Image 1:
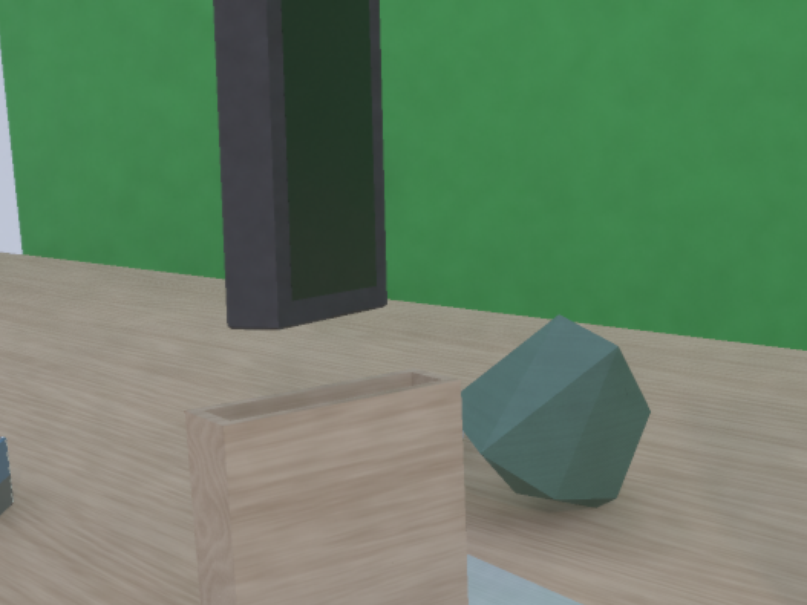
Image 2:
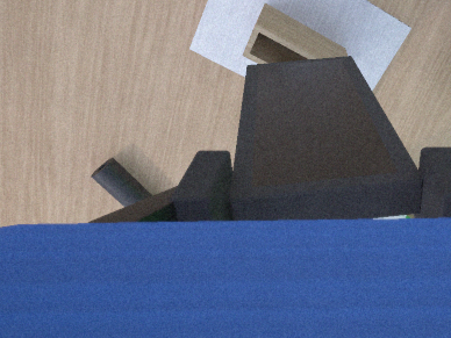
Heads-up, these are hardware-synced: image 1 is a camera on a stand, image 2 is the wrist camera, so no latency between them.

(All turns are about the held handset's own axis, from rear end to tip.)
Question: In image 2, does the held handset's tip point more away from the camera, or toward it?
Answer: Away
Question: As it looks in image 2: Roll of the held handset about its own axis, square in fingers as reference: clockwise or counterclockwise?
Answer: Counterclockwise
